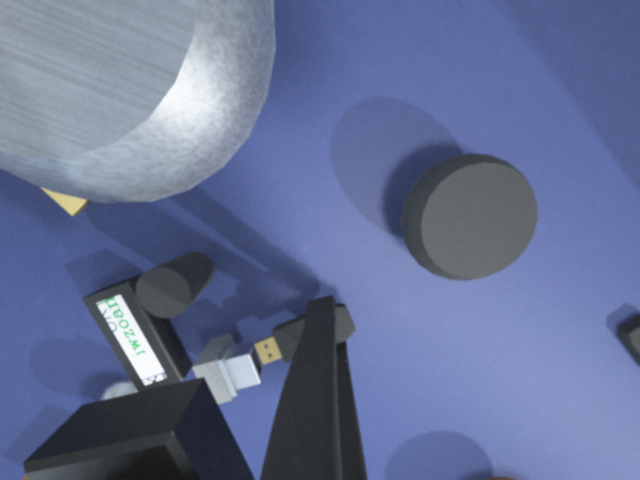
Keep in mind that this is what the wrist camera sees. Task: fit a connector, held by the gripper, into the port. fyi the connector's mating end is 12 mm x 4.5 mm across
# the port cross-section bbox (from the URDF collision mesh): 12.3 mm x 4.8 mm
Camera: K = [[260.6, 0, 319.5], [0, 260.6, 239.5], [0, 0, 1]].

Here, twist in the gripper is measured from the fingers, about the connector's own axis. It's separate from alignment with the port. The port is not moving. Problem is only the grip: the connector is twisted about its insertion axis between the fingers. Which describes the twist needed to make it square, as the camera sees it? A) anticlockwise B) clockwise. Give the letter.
A
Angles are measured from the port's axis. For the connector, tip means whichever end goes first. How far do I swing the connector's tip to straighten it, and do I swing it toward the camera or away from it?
4°, toward the camera
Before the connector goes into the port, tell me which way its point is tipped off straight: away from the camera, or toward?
Away
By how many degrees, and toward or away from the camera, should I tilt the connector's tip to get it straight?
4 degrees, toward the camera.
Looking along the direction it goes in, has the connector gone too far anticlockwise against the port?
No
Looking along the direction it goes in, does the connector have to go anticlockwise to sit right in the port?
Yes
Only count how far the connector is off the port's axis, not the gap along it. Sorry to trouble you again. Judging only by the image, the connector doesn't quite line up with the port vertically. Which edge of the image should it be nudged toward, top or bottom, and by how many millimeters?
Bottom, 4 mm
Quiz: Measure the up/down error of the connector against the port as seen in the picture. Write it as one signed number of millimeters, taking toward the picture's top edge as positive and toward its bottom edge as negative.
+4 mm
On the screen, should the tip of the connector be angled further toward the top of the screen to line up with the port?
Yes
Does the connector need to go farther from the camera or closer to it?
Farther from the camera, by 3 mm.
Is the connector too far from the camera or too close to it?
Too close to the camera, by 3 mm.
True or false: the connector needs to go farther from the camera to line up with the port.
True
